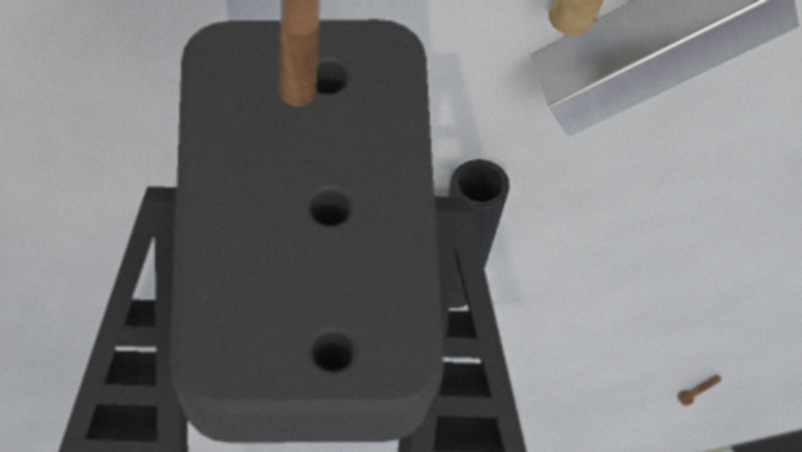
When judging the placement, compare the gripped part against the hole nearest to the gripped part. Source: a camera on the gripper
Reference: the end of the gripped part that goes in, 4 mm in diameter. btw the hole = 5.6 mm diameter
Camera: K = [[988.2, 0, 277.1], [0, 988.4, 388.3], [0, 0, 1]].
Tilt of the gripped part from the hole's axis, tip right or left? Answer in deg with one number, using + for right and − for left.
-1
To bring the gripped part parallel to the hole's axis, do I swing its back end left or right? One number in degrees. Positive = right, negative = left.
-1
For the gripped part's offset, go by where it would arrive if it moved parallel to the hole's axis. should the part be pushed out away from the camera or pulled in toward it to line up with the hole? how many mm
pulled in toward the camera, 1.0 mm
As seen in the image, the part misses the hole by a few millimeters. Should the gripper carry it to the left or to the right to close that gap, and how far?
To the right, 4.6 mm
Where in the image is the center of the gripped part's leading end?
(297, 91)
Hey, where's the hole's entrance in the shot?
(330, 206)
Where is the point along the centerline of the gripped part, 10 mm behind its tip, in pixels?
(299, 33)
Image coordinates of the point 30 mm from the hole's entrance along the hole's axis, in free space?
(340, 68)
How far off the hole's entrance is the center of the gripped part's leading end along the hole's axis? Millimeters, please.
24.2 mm
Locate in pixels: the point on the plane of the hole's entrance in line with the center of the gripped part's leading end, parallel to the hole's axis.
(296, 198)
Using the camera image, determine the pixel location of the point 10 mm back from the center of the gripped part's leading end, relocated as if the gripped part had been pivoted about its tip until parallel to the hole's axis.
(297, 33)
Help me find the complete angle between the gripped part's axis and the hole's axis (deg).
1 deg
